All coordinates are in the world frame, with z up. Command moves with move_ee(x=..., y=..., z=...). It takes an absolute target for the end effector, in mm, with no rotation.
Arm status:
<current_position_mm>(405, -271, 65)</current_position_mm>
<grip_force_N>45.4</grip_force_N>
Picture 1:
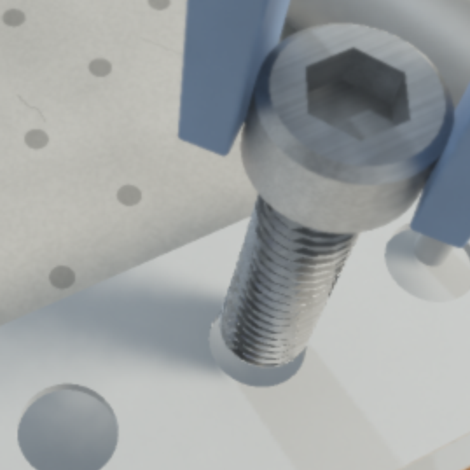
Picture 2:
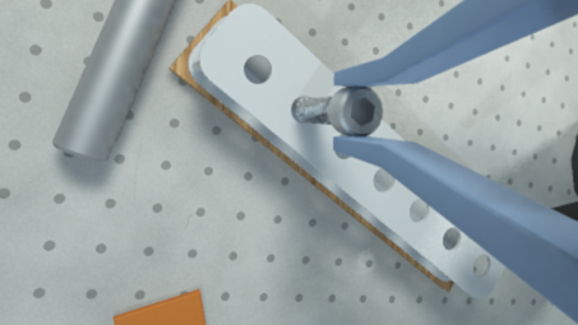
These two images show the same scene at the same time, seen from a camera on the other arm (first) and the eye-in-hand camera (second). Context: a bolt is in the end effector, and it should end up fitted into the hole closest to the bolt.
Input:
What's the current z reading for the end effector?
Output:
65 mm
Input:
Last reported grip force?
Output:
45.4 N
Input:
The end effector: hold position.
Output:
move_ee(x=405, y=-271, z=65)
